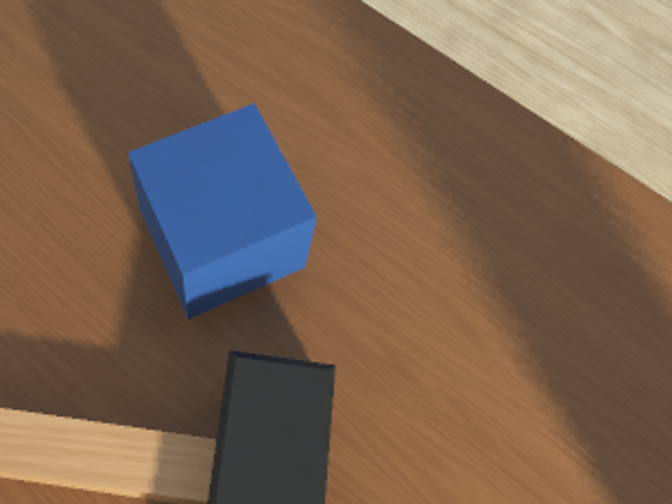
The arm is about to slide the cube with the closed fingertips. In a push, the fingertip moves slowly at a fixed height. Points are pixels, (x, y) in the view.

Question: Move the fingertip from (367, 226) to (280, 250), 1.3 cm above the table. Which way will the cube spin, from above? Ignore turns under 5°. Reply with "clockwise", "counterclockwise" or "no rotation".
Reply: clockwise
